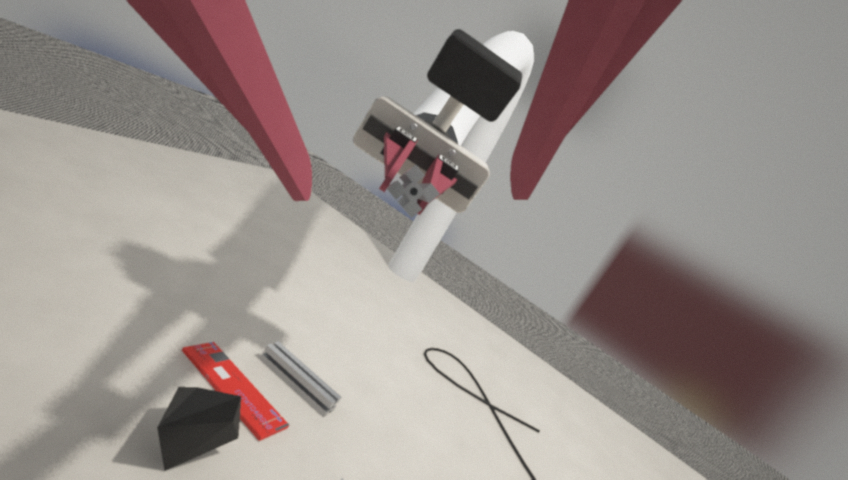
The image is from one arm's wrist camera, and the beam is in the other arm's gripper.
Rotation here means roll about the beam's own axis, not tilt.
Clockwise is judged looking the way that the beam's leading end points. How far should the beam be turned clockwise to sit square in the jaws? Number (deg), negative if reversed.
17
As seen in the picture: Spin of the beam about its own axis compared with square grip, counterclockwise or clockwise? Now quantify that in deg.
Clockwise, 17°
